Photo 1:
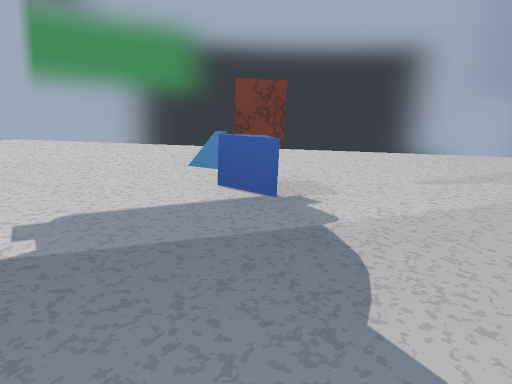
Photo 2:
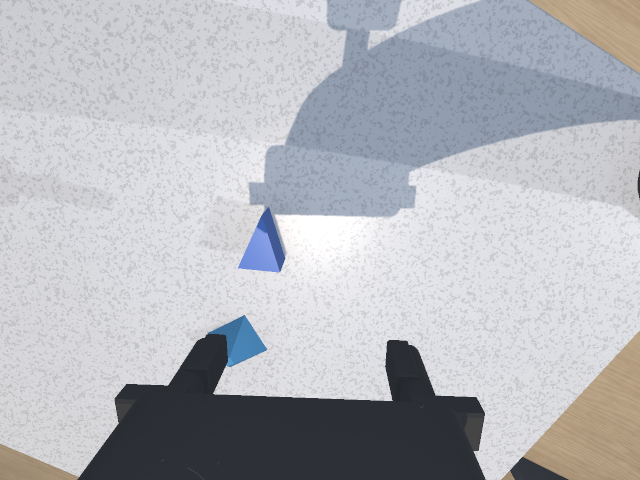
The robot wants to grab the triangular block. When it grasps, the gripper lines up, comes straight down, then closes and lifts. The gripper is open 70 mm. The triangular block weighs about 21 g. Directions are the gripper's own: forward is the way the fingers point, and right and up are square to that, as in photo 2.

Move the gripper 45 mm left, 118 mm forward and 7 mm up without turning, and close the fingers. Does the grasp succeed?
No.

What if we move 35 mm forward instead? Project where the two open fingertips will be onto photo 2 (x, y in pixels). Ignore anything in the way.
[245, 311] and [377, 315]

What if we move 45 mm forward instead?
[250, 302] and [374, 306]

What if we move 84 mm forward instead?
[262, 276] and [368, 279]

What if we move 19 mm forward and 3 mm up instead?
[238, 321] and [380, 325]
